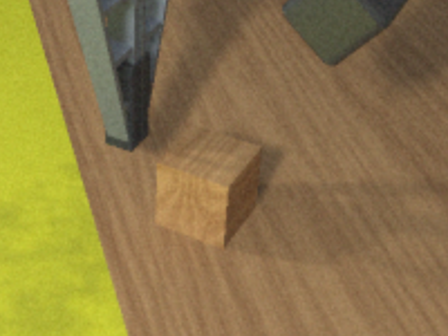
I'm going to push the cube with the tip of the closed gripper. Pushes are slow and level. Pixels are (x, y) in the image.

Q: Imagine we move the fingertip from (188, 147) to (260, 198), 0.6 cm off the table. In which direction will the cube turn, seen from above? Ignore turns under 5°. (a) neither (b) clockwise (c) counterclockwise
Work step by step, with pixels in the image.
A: In the image, it goes mostly right.
The center of mass is at (208, 185). Projected to the push's height, it's at (207, 203).
The push's line passes above the center of mass.
Pushing right, above the center of mass, turns it clockwise.
Answer: b
